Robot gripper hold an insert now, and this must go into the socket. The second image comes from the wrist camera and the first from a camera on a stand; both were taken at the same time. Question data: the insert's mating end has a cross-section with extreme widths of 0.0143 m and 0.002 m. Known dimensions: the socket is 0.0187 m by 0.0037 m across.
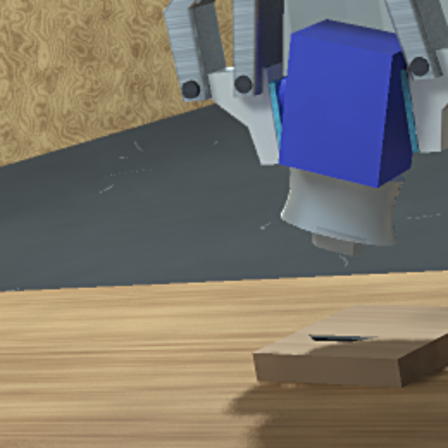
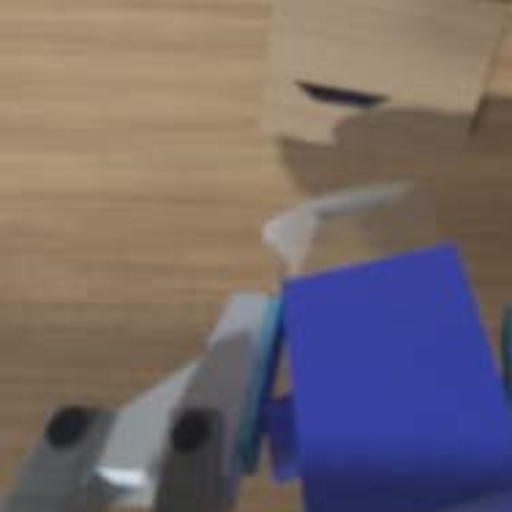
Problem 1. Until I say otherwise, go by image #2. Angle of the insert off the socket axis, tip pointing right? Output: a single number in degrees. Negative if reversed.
-17.0
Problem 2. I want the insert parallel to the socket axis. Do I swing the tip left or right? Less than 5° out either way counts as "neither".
right
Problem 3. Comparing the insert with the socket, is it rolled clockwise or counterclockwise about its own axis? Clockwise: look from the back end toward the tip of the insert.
counterclockwise
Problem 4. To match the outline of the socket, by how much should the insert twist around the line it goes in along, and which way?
Clockwise, 10.3°.
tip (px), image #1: (335, 250)
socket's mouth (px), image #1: (337, 338)
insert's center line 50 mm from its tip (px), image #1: (356, 52)
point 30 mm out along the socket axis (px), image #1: (317, 219)
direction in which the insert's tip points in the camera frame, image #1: [-0.07, 0.96, 0.28]
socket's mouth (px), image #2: (342, 97)
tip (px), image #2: (348, 189)
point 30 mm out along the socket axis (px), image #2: (317, 220)
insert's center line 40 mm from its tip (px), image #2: (398, 427)
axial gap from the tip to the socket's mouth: 22.4 mm
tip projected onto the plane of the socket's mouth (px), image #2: (362, 102)
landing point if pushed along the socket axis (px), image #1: (350, 339)
